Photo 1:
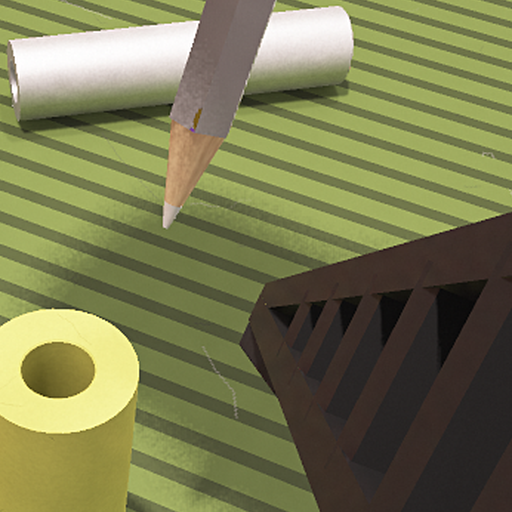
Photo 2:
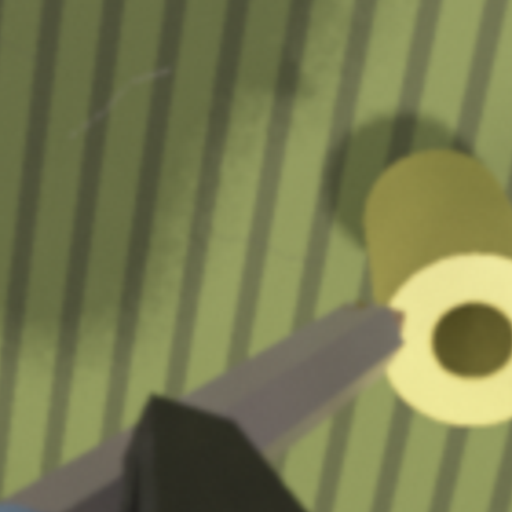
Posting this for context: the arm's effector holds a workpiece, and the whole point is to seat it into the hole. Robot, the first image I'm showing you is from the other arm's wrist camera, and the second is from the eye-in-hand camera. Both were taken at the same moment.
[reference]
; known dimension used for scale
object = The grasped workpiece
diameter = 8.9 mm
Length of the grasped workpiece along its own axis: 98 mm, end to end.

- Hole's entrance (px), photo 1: [58, 368]
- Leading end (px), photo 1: [165, 226]
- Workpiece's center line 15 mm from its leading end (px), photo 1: [201, 121]
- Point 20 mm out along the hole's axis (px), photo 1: [57, 271]
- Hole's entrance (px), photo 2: [473, 341]
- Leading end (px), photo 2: [403, 313]
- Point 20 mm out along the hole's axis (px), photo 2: [491, 402]
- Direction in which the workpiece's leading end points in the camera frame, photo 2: [0.46, -0.15, 0.88]
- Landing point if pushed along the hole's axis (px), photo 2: [392, 256]
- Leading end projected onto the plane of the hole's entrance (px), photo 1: [153, 334]
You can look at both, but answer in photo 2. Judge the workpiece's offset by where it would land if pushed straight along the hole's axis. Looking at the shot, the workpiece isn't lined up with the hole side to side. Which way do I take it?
Right
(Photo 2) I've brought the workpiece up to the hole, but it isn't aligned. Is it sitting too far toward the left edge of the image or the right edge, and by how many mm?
The left edge, 7.6 mm
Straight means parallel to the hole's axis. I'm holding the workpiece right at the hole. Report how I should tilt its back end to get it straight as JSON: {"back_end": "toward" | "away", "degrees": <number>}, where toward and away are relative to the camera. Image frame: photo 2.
{"back_end": "away", "degrees": 14}
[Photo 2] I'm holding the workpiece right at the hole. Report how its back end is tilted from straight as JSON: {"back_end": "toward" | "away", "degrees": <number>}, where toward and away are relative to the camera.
{"back_end": "toward", "degrees": 14}
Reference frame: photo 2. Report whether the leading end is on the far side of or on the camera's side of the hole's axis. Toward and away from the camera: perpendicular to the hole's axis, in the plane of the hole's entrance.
Camera's side
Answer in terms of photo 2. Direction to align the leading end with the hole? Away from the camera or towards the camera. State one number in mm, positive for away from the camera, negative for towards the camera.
14.6
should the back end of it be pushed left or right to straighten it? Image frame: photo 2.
right
